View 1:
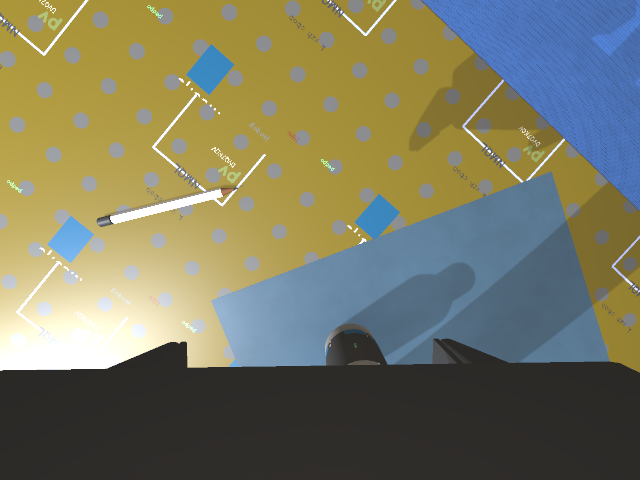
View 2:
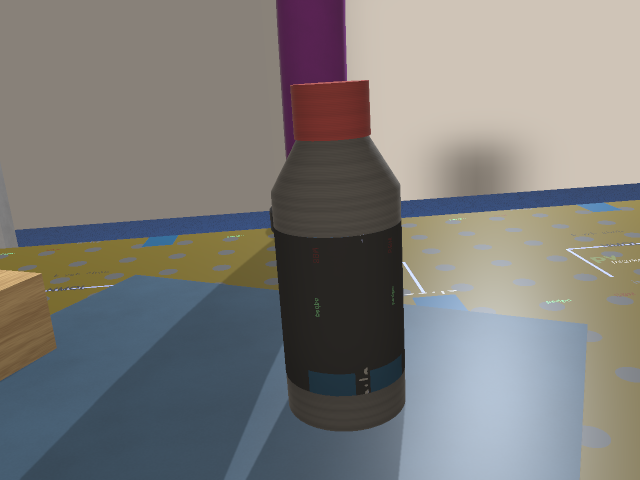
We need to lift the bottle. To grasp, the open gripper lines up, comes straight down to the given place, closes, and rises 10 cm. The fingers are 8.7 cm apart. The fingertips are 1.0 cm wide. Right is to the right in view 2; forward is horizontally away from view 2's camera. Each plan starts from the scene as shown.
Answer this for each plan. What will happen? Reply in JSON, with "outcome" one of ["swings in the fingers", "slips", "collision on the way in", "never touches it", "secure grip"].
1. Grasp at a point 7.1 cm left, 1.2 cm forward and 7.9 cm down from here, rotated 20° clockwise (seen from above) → {"outcome": "slips"}
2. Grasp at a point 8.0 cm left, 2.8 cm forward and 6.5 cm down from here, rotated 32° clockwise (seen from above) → {"outcome": "secure grip"}
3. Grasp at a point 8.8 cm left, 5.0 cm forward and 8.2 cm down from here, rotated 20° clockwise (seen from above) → {"outcome": "never touches it"}
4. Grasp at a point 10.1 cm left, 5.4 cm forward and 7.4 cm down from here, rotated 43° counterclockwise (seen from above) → {"outcome": "never touches it"}
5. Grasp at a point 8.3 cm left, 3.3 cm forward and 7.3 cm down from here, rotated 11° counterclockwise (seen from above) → {"outcome": "secure grip"}
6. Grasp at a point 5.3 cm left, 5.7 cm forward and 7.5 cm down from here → {"outcome": "collision on the way in"}
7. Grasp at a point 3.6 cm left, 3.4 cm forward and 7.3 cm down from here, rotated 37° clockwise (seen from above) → {"outcome": "collision on the way in"}
